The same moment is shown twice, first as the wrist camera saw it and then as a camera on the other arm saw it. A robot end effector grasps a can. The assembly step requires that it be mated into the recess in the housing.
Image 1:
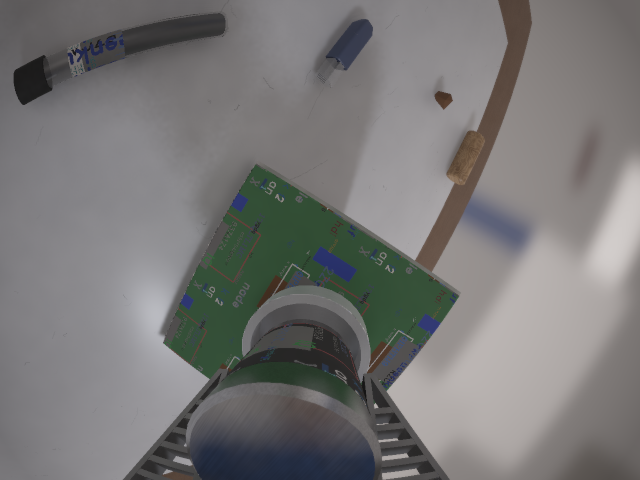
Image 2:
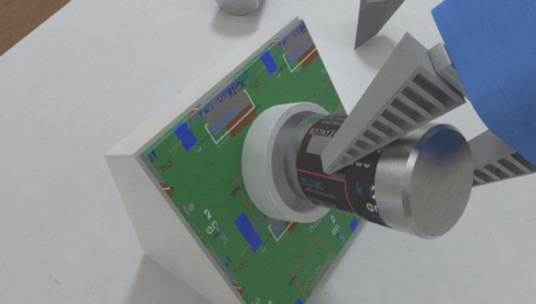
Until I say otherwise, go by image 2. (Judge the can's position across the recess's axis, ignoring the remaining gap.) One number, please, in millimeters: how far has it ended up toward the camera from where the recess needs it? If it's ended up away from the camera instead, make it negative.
-1.0 mm
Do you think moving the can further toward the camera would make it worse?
No
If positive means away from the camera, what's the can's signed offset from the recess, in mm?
+1.0 mm
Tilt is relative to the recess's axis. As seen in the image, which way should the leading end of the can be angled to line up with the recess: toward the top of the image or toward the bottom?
bottom
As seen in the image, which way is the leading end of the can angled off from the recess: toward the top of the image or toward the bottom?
top
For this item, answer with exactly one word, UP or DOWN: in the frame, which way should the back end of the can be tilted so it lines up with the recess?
UP
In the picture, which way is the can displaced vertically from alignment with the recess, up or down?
Up
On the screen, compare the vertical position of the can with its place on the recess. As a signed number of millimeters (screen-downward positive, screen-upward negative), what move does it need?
+2.6 mm
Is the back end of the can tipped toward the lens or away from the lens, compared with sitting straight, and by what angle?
Toward the lens, 6°
